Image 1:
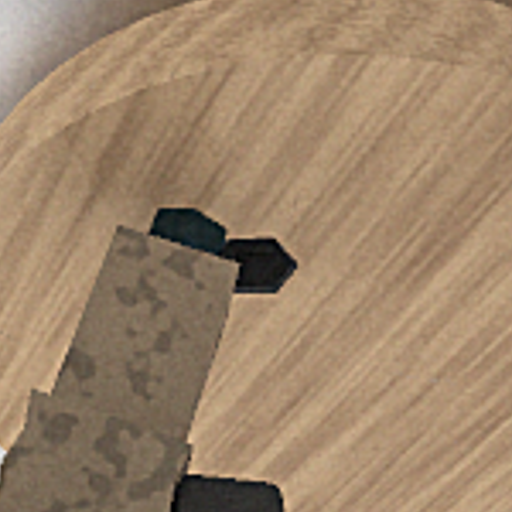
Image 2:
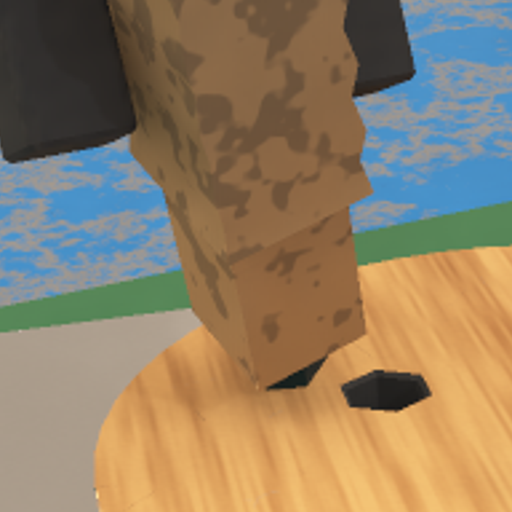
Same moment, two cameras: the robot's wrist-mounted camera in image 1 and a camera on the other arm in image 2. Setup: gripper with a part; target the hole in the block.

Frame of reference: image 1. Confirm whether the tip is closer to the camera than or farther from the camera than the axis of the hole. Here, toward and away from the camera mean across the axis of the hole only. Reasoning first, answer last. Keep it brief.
Image 1: tip at (191, 227), hole at (252, 266)
Image 2: tip at (286, 363), hole at (385, 390)
Let g be the gap along the axis, d the offset away from image 1's camera, and s the offset to the right in image 1
s ≈ -6.5 mm
In image 1 it looks -3.9 mm out along the axis: 0.72 g + 0.69 d + 0.02 s = -3.9
In image 2 it looks 3.3 mm out along the axis: 0.89 g - 0.36 d + 0.27 s = 3.3
Solving: g = 2.4 mm, d = -8.0 mm
Answer: closer
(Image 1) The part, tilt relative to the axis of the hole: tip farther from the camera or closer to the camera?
closer
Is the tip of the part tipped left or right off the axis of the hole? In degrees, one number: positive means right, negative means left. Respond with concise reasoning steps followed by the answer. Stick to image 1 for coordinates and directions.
Tip at (191, 227)
30 mm back along its center line: (93, 497)
If it were straight, that would be at (176, 473)
The difference has a component of 87.9 px left
At about 11.3 px/mm, that's 87.9 / 11.3 = 7.8 mm
Its rear end leans asin(7.8 / 30) = 15° that way, so its tip points right
Answer: +15
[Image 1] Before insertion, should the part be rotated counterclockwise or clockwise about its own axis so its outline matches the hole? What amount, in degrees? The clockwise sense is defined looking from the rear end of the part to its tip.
clockwise, 19°
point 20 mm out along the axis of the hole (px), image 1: (251, 416)
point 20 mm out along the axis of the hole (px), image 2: (376, 202)
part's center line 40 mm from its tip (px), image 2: (222, 37)
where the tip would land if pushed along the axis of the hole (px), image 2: (288, 384)
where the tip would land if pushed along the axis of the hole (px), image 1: (192, 211)
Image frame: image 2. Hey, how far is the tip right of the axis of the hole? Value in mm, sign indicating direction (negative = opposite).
-9.9
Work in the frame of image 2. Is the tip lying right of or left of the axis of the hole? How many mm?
left, 9.9 mm
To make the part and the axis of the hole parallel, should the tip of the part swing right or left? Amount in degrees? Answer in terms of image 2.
left, 4°
